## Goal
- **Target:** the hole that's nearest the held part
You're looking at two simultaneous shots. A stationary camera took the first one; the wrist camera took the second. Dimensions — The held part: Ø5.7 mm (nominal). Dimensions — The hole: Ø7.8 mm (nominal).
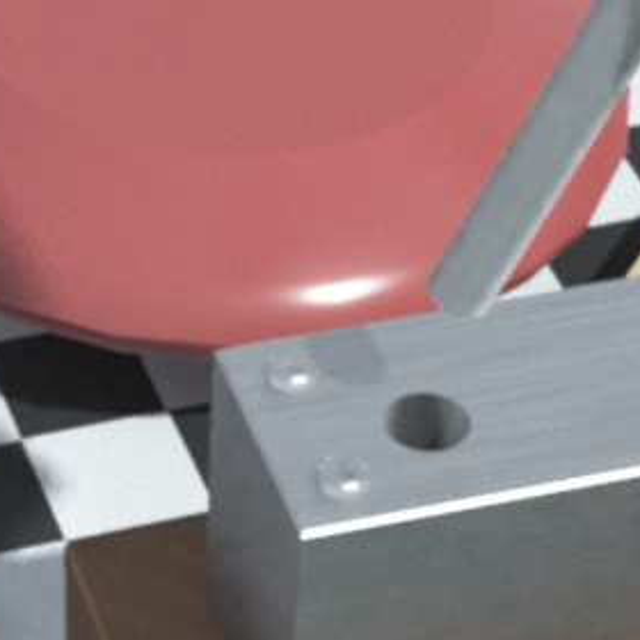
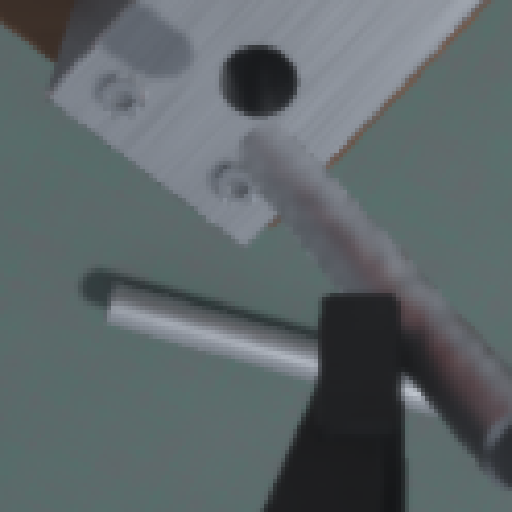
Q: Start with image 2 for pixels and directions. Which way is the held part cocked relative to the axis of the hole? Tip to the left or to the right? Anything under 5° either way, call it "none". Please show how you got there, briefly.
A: Tip at (266, 151)
50 mm back along its center line: (476, 394)
If it were straight, that would be at (233, 507)
The difference has a component of 230.6 px to the right
At about 15.02 px/mm, that's 230.6 / 15.02 = 15.4 mm
Its rear end leans asin(15.4 / 50) = 18° that way, so its tip points to the left
So: left

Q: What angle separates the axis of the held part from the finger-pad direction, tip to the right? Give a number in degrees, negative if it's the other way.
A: -19

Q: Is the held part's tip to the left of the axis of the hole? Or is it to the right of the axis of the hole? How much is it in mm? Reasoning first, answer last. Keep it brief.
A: Tip at (266, 151), hole at (258, 81)
Gap along the axis ≈ 14.4 mm
Pushed straight in, it lands at (273, 80)
Its miss has a component of 14.7 px to the right
Scale that way ≈ 10.38 px/mm
Offset = 14.7 / 10.38 = 1.4 mm
So: right, 1.4 mm

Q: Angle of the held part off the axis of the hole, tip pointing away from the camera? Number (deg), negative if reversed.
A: 10
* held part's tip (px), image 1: (455, 297)
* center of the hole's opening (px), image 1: (426, 422)
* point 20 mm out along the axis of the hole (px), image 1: (445, 239)
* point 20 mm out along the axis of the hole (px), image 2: (247, 182)
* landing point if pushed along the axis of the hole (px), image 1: (441, 427)
